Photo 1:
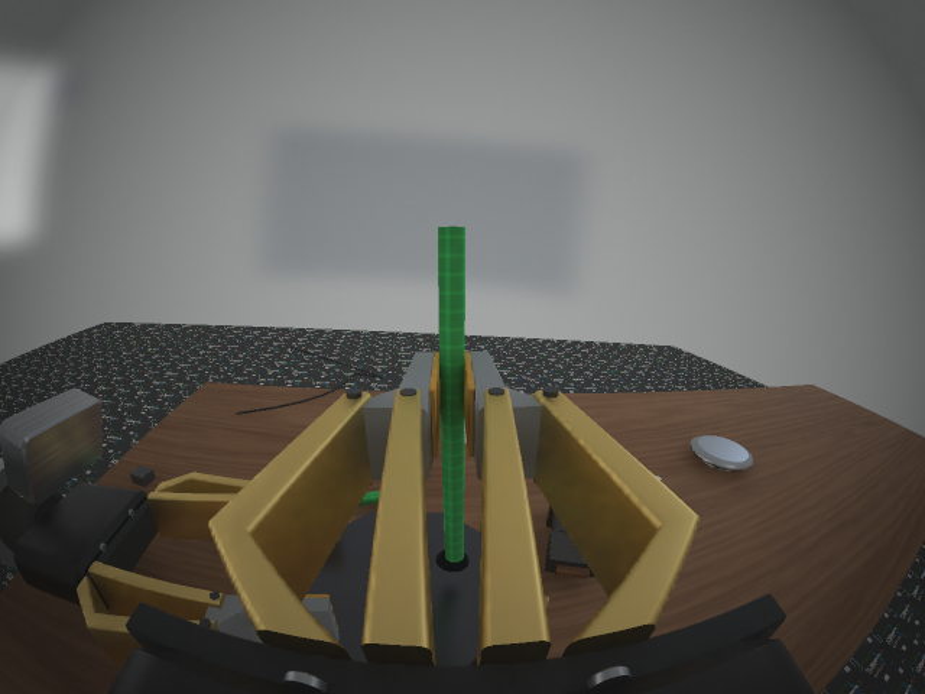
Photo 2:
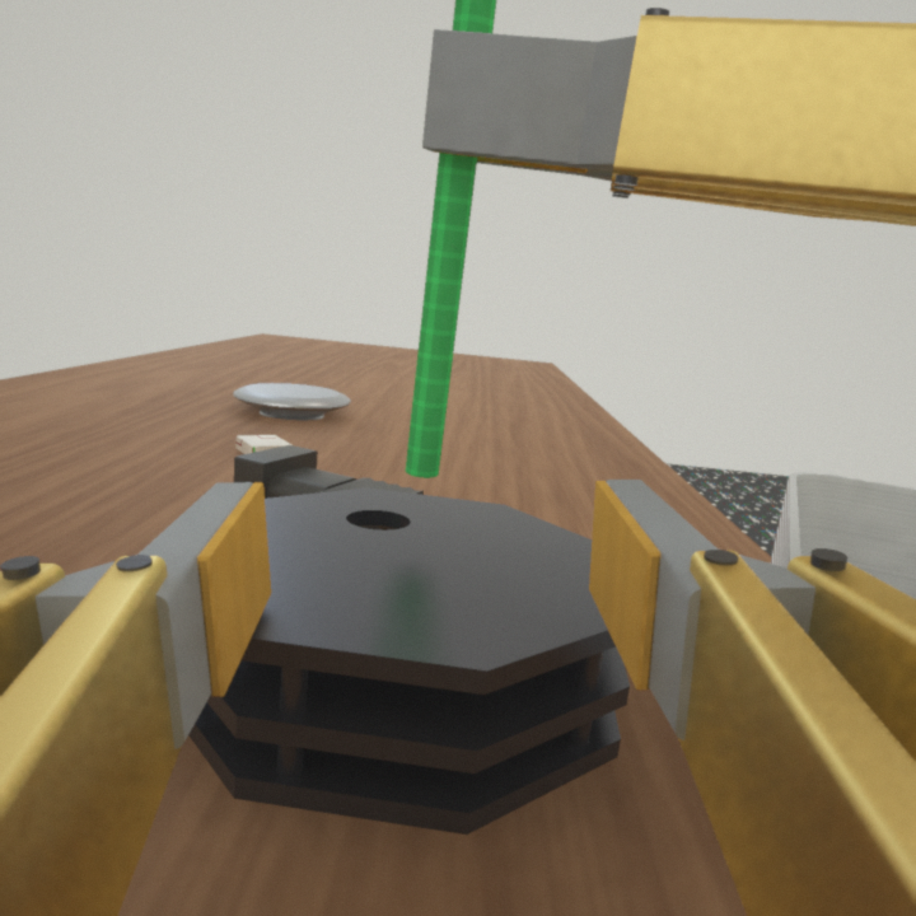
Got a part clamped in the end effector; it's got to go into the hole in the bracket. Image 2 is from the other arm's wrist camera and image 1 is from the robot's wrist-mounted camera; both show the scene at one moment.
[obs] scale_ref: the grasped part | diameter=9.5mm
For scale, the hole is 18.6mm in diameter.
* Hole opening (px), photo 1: (452, 560)
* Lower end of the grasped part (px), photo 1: (454, 555)
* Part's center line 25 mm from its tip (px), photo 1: (453, 521)
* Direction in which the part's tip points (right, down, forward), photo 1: [0.00, 0.96, 0.29]
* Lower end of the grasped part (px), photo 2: (422, 472)
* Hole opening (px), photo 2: (378, 519)
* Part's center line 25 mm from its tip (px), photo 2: (431, 385)
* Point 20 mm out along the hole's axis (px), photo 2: (383, 452)
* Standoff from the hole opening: 16 mm
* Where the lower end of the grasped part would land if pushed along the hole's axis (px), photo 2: (417, 525)
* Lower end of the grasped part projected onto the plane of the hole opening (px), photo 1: (452, 575)
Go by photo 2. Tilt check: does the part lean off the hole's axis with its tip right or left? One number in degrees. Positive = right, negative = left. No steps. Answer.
-1.1
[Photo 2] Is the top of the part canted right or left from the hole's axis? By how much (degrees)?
1.1° right
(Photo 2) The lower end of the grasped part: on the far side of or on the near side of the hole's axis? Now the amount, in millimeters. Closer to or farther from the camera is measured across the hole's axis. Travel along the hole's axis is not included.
3 mm to the near side
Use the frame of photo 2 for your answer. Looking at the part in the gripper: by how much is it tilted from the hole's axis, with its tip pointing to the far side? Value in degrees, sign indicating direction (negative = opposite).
5.4
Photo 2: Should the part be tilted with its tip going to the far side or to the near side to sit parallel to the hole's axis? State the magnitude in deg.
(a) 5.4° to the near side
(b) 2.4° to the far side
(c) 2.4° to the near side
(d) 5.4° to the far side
a
